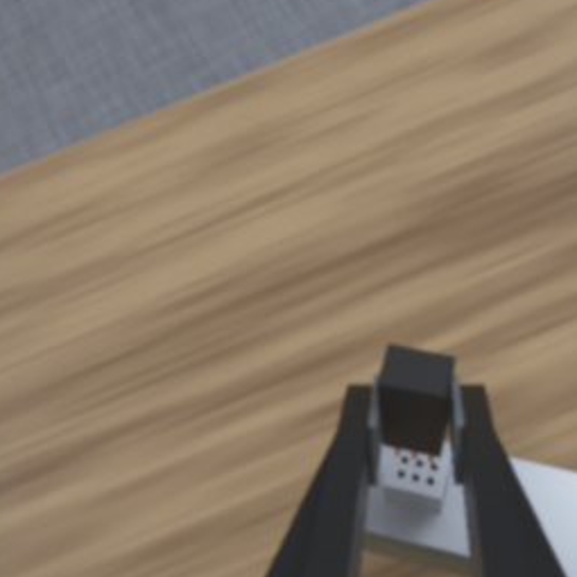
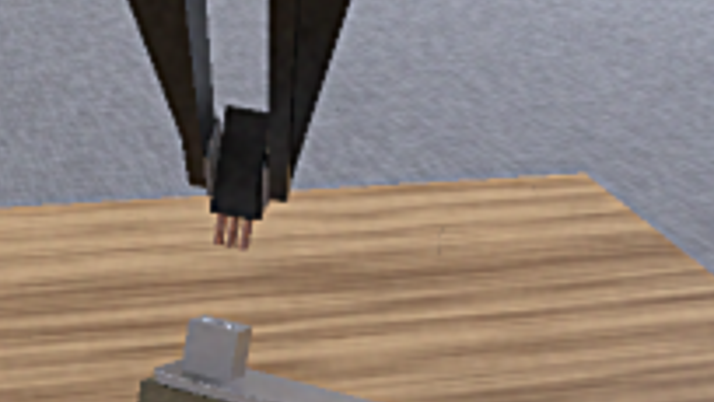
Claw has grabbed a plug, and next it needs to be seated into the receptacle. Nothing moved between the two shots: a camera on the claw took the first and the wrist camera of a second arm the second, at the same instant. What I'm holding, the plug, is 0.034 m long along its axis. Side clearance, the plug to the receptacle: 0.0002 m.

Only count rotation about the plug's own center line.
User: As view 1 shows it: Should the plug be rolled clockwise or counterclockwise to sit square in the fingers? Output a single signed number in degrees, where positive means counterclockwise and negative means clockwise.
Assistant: 13
